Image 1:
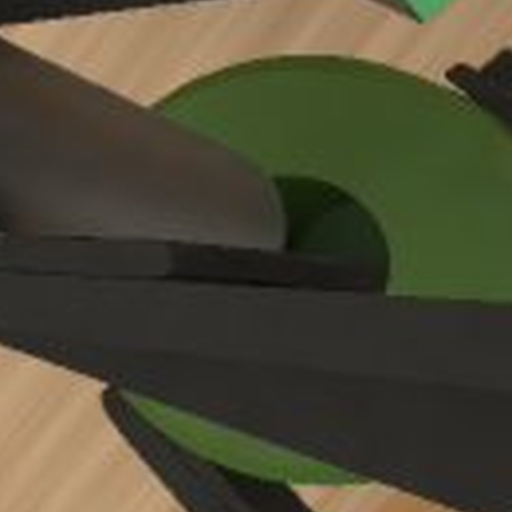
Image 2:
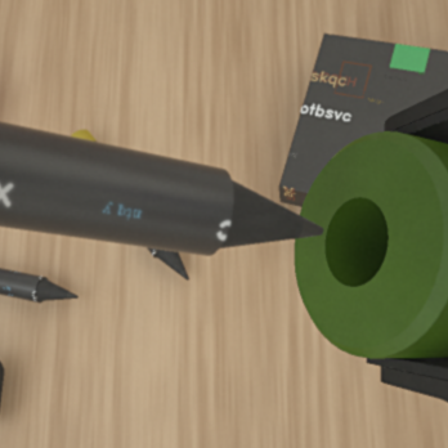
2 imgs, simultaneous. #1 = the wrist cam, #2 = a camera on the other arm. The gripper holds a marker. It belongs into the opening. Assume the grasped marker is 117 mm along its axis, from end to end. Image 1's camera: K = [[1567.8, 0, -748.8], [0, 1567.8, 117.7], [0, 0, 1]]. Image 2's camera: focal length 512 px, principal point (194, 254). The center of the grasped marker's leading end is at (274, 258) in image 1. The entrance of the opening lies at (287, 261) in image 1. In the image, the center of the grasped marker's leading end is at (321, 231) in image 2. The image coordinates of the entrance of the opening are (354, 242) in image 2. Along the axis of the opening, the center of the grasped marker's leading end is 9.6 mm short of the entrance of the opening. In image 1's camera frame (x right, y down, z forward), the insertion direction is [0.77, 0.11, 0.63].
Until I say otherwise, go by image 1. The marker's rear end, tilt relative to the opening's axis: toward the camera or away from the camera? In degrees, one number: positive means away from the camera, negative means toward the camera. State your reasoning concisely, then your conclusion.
Leading end at (274, 258)
50 mm back along its center line: (59, 175)
If it were straight, that would be at (57, 225)
The difference has a component of 6.6 px away from the camera
At about 12.64 px/mm, that's 6.6 / 12.64 = 0.5 mm
Its rear end leans asin(0.5 / 50) = 1° that way, so its leading end points toward the camera
Answer: +1
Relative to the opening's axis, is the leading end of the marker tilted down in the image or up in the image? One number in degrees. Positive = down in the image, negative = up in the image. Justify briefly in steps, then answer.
Leading end at (274, 258)
50 mm back along its center line: (59, 175)
If it were straight, that would be at (57, 225)
The difference has a component of 49.9 px up in the image
At about 12.24 px/mm, that's 49.9 / 12.24 = 4.1 mm
Its rear end leans asin(4.1 / 50) = 5° that way, so its leading end points down in the image
Answer: +5
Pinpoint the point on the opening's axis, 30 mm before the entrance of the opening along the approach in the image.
(175, 244)
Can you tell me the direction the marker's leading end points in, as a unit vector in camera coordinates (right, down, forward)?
[0.76, 0.19, 0.62]
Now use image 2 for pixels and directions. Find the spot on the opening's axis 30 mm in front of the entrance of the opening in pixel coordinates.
(225, 227)
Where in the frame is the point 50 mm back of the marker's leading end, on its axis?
(59, 185)
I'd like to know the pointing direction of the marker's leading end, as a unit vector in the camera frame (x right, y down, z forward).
[0.92, 0.13, 0.36]
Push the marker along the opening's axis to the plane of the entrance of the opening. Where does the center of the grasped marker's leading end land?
(359, 235)
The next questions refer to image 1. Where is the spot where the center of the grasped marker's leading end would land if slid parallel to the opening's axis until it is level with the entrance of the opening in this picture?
(307, 263)
